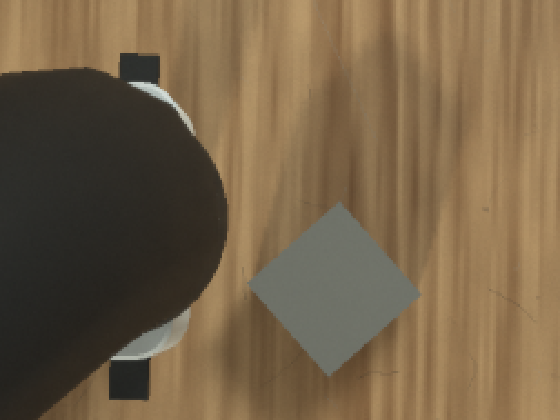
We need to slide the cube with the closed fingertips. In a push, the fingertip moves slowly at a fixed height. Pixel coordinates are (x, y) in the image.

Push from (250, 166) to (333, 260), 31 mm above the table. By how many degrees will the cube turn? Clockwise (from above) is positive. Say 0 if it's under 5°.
24
